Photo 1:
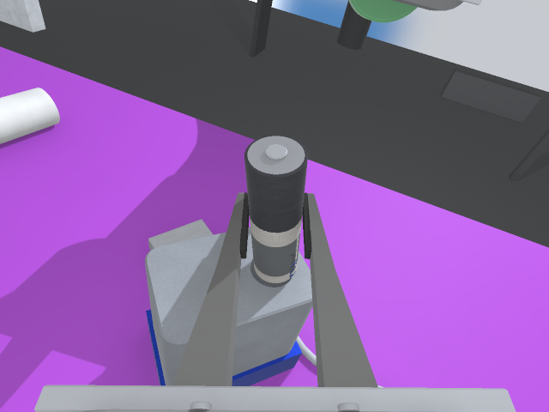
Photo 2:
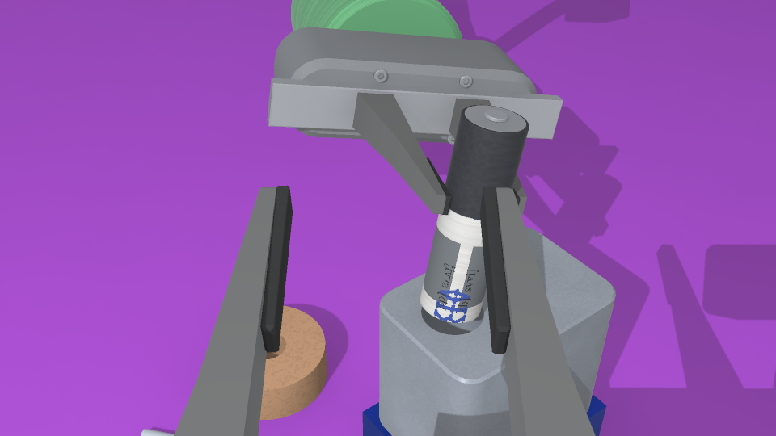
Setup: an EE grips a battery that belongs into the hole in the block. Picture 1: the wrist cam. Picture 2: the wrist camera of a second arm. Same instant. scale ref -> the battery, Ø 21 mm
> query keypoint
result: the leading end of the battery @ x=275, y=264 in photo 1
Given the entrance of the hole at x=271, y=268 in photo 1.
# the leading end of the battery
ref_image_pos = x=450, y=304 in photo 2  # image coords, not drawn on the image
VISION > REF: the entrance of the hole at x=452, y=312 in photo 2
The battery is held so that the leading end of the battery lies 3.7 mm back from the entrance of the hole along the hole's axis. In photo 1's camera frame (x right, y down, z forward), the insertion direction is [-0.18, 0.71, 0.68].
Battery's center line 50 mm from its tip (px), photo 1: x=275, y=194
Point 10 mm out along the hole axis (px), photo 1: x=275, y=255
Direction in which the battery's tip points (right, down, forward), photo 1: [0.00, 0.65, 0.76]
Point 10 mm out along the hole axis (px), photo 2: x=454, y=291
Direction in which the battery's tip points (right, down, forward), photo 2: [-0.16, 0.86, 0.49]
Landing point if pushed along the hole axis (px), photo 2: x=449, y=312
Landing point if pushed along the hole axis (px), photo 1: x=274, y=268
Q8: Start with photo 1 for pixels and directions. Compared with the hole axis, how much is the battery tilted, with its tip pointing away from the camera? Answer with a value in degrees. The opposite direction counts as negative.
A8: +8
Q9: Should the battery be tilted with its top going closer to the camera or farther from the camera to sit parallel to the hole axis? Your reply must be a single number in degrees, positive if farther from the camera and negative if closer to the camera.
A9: +8
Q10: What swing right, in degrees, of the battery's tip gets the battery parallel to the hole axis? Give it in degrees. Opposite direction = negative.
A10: -9
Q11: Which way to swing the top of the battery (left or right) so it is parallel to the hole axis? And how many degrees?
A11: Right, 9°
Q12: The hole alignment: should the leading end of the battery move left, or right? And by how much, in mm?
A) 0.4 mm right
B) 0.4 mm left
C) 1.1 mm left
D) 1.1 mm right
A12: C
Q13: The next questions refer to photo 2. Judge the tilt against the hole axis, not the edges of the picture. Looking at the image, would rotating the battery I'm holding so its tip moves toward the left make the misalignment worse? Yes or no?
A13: Yes
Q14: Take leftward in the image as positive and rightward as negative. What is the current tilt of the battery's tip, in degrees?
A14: 8°
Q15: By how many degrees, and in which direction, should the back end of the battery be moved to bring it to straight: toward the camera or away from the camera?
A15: 9°, toward the camera
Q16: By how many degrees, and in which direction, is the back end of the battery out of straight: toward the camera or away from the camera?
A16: 9°, away from the camera
